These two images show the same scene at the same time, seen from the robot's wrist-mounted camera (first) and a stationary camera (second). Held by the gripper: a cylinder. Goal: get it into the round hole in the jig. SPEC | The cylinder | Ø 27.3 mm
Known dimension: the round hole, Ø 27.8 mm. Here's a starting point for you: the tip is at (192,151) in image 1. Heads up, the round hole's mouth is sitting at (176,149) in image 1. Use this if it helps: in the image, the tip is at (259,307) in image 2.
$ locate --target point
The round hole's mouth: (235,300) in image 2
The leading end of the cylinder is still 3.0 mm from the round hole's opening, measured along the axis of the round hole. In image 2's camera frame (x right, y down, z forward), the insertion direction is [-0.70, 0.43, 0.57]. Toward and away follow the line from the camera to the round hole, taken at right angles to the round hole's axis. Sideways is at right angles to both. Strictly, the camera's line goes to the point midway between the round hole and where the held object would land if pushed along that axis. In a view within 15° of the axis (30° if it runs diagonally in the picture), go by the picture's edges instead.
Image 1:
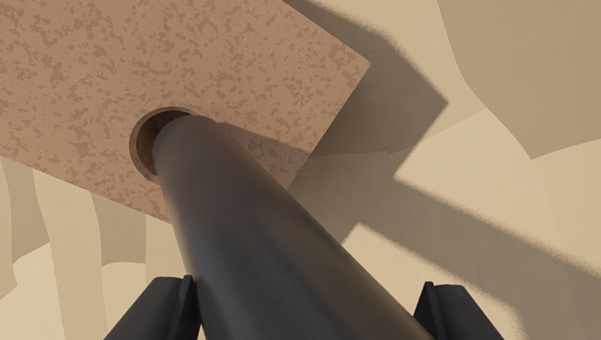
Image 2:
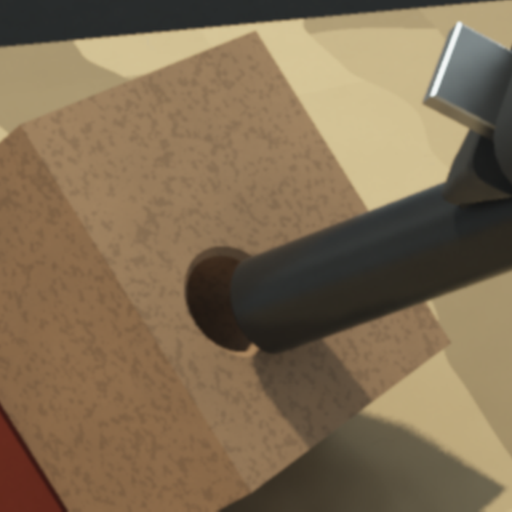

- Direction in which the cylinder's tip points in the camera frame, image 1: [-0.41, -0.33, 0.85]
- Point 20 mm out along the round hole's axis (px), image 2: (279,272)
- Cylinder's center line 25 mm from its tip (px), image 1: (207,175)
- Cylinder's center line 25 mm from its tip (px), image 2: (332,280)
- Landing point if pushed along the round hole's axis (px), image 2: (253,311)
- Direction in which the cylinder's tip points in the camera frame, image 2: [-0.86, 0.33, 0.40]
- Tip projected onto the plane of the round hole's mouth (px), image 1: (193,148)
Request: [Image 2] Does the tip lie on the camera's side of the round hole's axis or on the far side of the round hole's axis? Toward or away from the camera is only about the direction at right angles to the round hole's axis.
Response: Far side
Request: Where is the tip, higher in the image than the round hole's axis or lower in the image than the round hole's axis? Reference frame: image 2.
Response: Lower
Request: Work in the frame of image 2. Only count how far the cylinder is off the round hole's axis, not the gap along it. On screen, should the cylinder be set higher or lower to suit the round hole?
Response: higher
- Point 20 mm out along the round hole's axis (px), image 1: (169,173)
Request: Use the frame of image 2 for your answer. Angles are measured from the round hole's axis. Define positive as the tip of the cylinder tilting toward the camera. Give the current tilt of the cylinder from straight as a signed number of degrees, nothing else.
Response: 11
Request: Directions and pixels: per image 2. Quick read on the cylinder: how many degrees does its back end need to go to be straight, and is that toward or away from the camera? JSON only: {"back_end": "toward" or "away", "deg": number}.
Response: {"back_end": "toward", "deg": 11}
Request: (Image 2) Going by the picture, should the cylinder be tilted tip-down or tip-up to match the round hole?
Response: tip-down
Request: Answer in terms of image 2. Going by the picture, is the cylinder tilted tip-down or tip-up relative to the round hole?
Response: tip-up
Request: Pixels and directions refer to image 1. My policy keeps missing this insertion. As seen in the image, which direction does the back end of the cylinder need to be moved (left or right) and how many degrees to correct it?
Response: Left, 12 degrees
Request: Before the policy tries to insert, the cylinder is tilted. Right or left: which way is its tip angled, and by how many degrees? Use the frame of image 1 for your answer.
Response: Left, 12 degrees
